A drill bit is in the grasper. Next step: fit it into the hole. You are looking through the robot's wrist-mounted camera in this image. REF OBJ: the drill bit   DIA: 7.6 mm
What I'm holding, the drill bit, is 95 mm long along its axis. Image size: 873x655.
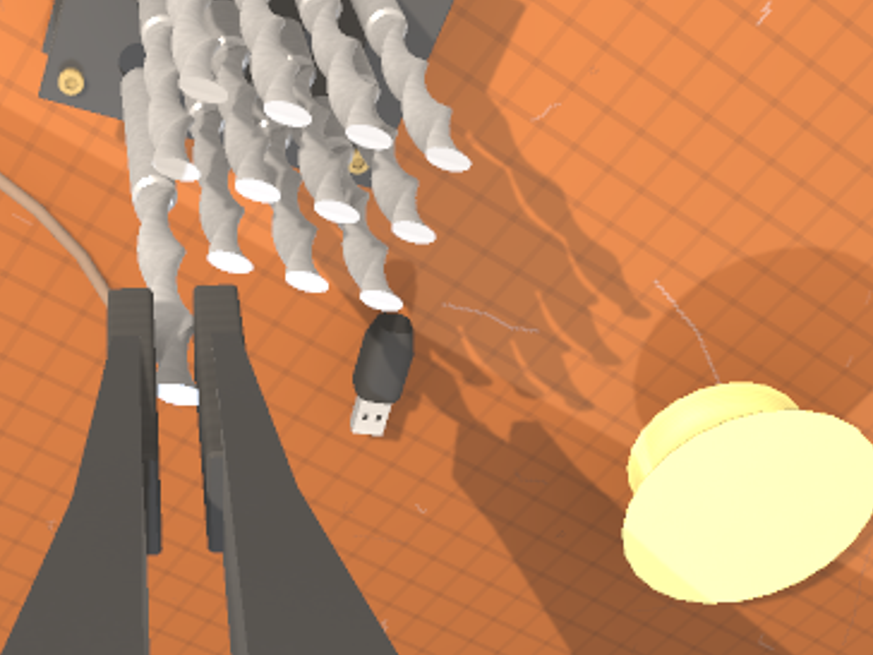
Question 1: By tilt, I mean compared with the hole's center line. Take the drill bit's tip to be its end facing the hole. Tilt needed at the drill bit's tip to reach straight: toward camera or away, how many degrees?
Away, 3°
